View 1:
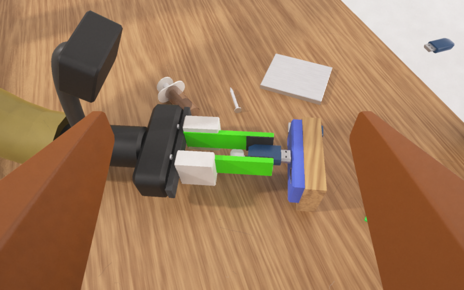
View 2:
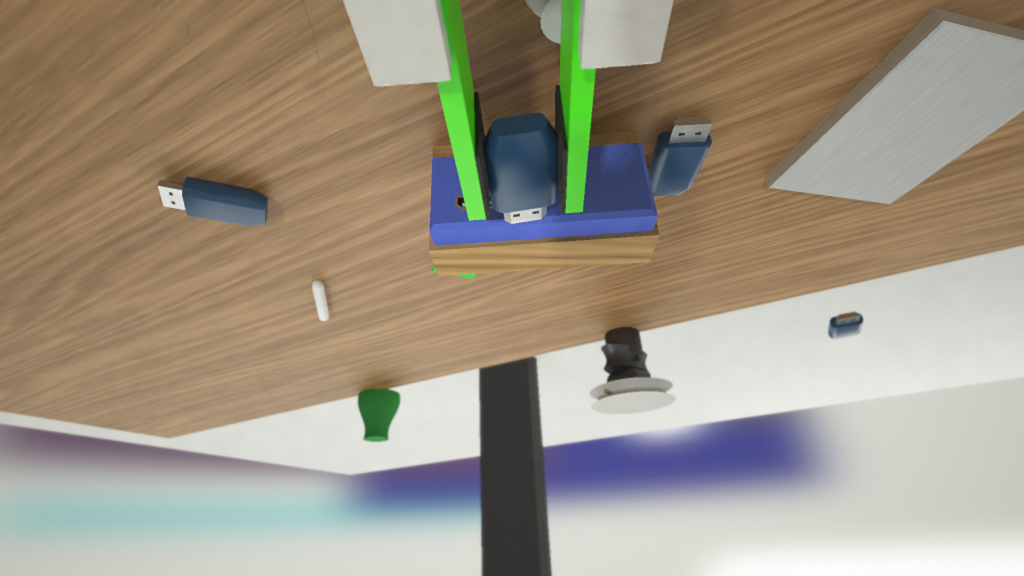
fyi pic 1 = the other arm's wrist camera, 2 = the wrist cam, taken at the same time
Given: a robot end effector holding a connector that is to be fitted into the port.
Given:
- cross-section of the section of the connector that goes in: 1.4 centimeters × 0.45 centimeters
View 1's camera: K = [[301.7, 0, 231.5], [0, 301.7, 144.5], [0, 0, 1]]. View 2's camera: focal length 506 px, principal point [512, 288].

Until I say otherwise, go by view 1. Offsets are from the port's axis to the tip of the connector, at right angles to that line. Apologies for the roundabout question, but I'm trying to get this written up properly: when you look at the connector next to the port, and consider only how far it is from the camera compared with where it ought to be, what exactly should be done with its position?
Move it closer to the camera
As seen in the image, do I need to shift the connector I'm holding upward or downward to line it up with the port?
downward
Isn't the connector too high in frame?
Yes
